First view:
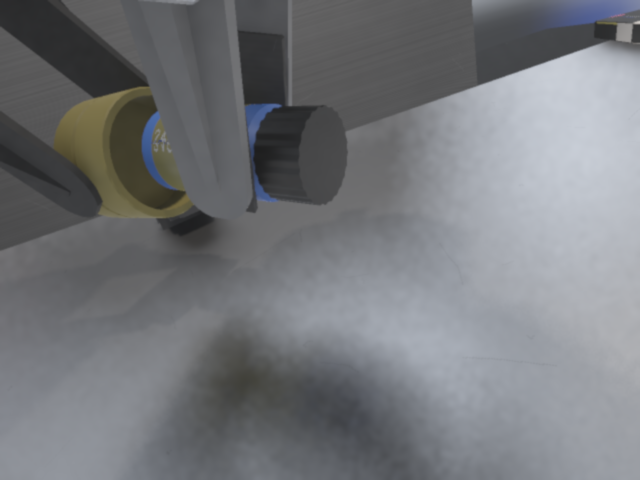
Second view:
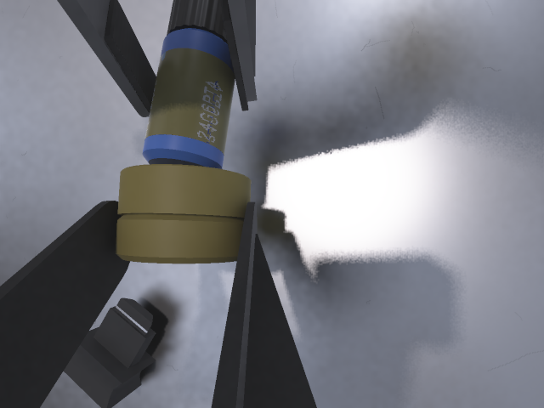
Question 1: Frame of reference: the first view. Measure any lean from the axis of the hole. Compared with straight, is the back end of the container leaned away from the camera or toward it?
Toward the camera
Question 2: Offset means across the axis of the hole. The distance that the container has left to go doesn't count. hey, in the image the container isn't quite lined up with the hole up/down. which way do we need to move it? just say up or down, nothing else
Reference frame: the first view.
down
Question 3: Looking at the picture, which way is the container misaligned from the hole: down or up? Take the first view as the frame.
Up
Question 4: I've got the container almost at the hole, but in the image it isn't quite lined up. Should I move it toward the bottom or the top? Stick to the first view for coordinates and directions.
bottom
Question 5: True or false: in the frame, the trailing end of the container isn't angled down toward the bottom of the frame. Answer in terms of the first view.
False
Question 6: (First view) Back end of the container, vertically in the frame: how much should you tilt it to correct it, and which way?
6.5°, up
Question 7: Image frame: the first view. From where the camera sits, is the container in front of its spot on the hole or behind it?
behind
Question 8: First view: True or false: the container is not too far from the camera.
False
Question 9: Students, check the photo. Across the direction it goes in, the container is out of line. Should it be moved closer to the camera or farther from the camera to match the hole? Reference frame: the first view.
Closer
